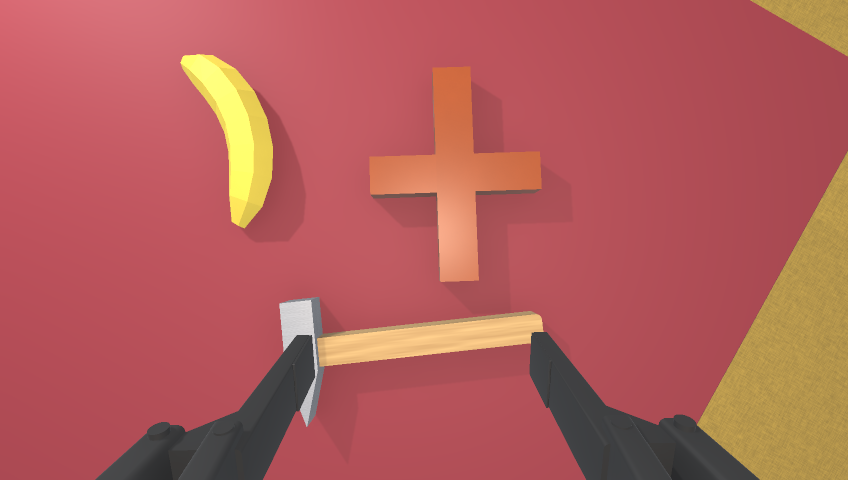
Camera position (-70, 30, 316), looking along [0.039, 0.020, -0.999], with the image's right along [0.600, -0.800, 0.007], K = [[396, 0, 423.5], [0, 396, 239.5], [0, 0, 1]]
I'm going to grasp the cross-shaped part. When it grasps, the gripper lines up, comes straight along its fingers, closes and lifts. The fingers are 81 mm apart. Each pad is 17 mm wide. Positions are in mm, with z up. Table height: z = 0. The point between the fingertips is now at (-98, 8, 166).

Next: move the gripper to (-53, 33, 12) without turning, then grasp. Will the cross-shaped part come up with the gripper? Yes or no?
Yes

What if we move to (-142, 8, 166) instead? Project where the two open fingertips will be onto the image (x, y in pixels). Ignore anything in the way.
(241, 451) and (461, 448)

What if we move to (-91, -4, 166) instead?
(351, 358) and (567, 355)

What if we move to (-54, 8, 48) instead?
(401, 259) and (521, 257)

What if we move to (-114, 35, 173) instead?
(222, 350) and (449, 347)

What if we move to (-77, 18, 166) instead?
(327, 294) and (542, 291)

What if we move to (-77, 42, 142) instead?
(296, 255) and (481, 253)

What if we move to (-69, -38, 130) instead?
(452, 344) and (625, 342)

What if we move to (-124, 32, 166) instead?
(221, 373) and (438, 370)
